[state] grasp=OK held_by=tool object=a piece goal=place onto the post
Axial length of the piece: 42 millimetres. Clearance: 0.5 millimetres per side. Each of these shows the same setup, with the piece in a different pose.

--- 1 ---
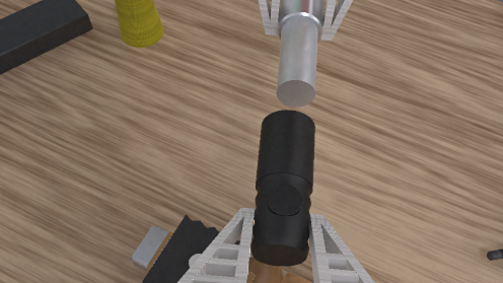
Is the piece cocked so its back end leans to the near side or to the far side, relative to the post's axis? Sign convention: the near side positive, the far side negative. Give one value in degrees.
0

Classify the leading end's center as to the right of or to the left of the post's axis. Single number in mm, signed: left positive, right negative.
1.6

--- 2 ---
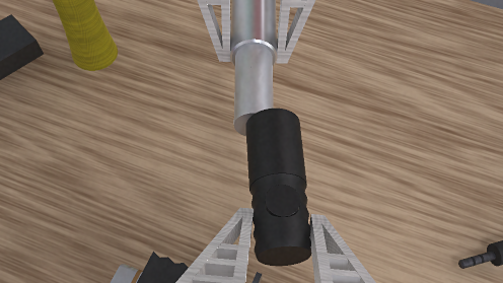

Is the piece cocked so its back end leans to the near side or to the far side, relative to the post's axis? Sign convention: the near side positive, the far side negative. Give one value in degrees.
0

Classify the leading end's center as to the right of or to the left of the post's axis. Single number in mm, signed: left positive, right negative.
-5.6

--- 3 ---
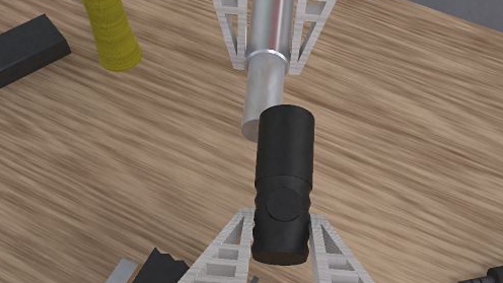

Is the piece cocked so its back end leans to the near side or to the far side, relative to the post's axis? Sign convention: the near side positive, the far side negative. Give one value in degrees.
-8

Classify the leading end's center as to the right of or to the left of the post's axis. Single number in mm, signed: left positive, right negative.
-7.6
